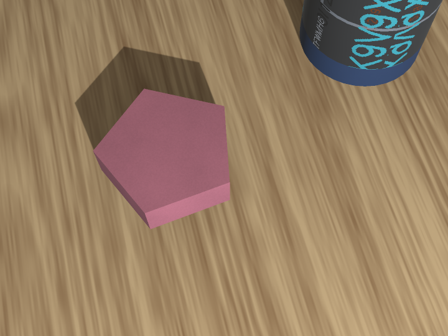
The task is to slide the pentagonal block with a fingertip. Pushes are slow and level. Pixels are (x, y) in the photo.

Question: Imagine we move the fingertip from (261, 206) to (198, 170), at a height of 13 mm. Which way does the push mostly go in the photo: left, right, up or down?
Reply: left

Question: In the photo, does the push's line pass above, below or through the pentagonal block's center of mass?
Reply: Through it

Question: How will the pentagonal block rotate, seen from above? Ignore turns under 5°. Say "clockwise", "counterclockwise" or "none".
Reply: none
